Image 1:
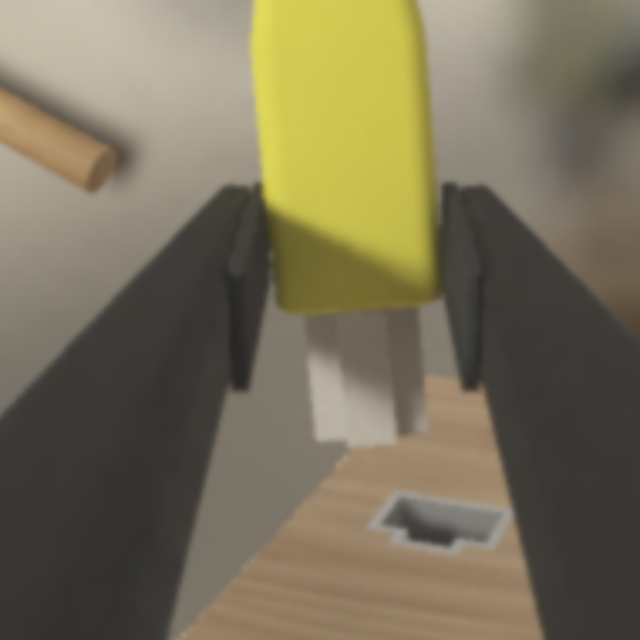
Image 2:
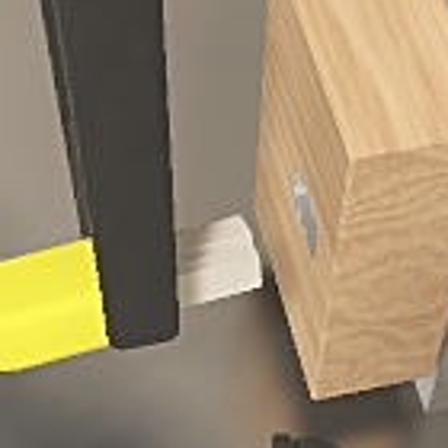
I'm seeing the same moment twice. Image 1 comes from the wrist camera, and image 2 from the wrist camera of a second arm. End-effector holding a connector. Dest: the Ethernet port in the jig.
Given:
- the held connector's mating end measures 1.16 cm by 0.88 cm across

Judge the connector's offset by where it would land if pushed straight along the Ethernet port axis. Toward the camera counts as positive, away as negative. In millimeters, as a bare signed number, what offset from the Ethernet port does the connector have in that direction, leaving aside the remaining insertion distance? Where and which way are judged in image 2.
6.2
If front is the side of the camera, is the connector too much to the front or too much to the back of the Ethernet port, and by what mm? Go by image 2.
Too much to the front, 6.2 mm.
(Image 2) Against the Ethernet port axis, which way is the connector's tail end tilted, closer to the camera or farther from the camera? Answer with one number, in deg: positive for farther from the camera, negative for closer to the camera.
-3
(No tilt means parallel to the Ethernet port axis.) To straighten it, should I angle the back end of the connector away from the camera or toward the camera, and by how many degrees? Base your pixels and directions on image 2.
Away from the camera, 3 degrees
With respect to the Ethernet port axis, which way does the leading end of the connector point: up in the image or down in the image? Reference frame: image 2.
Up
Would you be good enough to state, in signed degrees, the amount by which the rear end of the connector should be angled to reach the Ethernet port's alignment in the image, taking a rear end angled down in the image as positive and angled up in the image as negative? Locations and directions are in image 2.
-4°
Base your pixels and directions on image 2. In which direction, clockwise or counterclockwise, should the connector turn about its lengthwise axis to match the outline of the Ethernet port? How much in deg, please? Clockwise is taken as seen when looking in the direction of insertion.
Clockwise, 21°
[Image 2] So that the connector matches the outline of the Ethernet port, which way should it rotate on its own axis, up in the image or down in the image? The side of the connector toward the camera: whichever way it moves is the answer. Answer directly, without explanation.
Down
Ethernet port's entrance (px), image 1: [442, 519]
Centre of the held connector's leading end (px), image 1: [371, 426]
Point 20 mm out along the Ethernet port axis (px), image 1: [446, 353]
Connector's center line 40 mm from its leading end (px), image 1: [340, 54]
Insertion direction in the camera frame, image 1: [0.00, 0.99, 0.13]
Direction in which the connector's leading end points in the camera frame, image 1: [0.08, 0.99, 0.10]
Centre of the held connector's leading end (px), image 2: [249, 250]
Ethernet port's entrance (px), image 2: [304, 212]
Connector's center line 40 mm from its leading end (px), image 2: [14, 313]
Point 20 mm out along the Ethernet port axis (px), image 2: [190, 233]
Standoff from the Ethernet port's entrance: 11.6 mm
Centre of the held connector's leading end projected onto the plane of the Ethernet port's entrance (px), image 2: [317, 237]
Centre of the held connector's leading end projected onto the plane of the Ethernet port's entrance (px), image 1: [371, 520]
